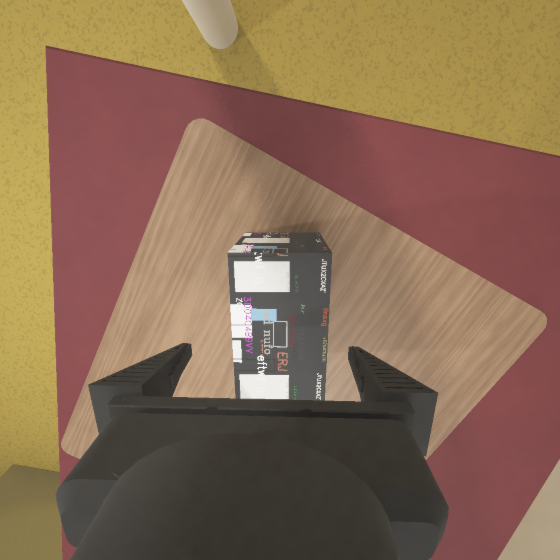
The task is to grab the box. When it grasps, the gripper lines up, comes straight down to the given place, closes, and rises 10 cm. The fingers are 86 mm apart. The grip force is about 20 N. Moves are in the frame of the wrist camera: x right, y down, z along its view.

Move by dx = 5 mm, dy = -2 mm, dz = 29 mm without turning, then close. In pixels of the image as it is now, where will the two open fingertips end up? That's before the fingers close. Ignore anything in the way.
[213, 335] and [346, 338]

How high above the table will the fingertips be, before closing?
71 mm

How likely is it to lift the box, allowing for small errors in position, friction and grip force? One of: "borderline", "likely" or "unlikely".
likely

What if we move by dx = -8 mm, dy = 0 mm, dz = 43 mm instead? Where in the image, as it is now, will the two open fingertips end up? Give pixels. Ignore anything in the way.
[197, 335] and [321, 337]

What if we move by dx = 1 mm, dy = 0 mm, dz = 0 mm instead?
[194, 349] and [350, 352]

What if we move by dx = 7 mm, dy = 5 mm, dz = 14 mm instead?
[211, 352] and [355, 354]
